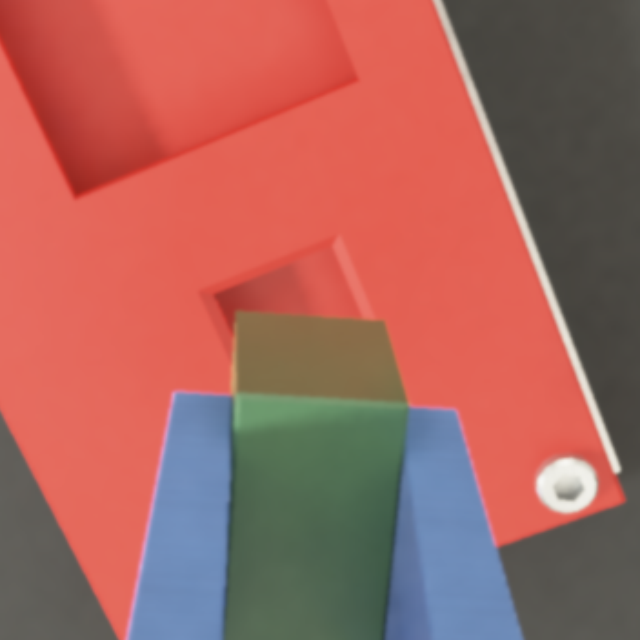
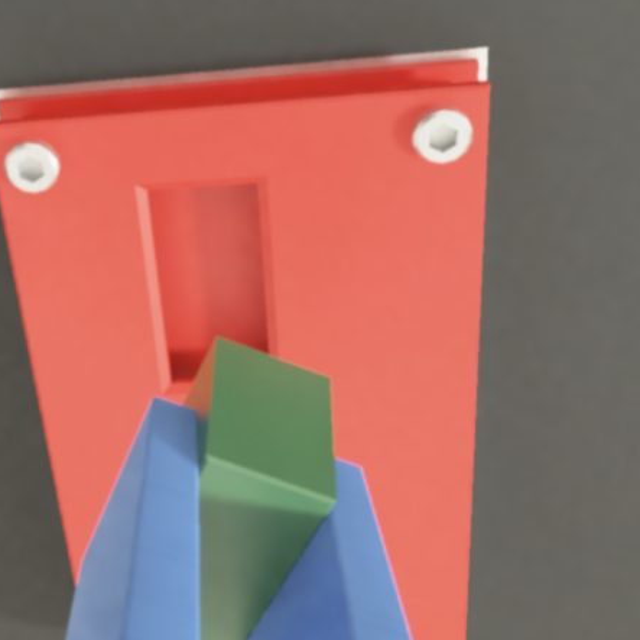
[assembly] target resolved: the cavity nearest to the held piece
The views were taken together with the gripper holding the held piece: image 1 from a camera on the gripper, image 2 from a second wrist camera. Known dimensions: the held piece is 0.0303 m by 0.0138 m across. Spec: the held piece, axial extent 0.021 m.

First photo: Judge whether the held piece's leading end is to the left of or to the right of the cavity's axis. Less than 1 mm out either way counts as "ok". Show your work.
Leading end at (298, 463), cavity at (324, 391)
Gap along the axis ≈ 27.3 mm
Pushed straight in, it lands at (291, 355)
Its miss has a component of 29.9 px left
Scale that way ≈ 8.85 px/mm
Offset = 29.9 / 8.85 = 3.4 mm
Answer: Left
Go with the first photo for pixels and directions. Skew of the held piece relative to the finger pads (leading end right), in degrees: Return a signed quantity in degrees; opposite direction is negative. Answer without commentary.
-1
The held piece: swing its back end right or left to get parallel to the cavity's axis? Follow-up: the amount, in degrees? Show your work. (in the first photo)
Leading end at (298, 463)
20 mm back along its center line: (308, 564)
If it were straight, that would be at (305, 571)
The difference has a component of 3.5 px right
At about 12.04 px/mm, that's 3.5 / 12.04 = 0.3 mm
Its back end leans asin(0.3 / 20) = 1° that way, so its leading end points left
Answer: Left, 1°
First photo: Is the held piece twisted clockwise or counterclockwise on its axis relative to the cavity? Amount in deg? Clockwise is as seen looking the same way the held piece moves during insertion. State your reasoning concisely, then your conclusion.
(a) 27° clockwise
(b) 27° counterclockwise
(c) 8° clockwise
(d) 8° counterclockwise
Across its leading end, its midline runs from (226, 459) to (370, 468)
Matched to the cavity, that would run from (231, 489) to (365, 437)
So it's rolled about 27° clockwise
Answer: a
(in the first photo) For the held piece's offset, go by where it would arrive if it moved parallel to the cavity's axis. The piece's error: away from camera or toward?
Toward the camera.
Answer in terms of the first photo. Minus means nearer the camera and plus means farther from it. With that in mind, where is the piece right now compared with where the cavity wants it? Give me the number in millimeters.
-4.7 mm
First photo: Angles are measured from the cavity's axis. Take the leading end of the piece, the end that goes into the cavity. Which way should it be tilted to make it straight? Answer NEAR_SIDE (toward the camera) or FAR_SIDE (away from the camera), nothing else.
NEAR_SIDE
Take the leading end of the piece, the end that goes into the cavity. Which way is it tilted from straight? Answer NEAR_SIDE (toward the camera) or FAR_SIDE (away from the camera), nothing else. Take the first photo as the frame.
FAR_SIDE
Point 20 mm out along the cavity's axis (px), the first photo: (333, 470)
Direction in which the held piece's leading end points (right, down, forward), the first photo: [0.04, -0.31, 0.95]
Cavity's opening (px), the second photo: (211, 292)
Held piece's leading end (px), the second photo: (222, 449)
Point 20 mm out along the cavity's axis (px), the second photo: (206, 376)
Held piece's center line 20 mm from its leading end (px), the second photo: (214, 571)
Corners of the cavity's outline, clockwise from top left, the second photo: (146, 193), (257, 185), (271, 382), (170, 387)
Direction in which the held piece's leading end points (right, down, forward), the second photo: [0.12, -0.57, 0.81]
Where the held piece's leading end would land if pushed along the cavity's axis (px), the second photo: (227, 325)
